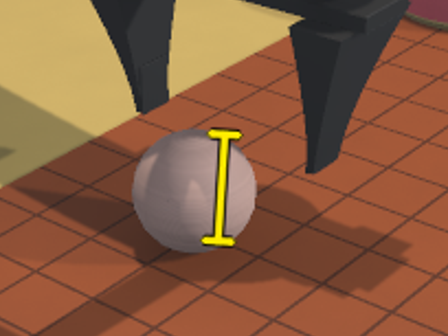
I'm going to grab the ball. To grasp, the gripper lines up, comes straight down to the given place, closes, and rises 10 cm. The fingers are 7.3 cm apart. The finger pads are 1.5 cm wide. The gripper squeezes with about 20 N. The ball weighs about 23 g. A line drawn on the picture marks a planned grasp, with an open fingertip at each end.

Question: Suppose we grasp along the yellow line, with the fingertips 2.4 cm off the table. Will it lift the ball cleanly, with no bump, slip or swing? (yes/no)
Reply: yes
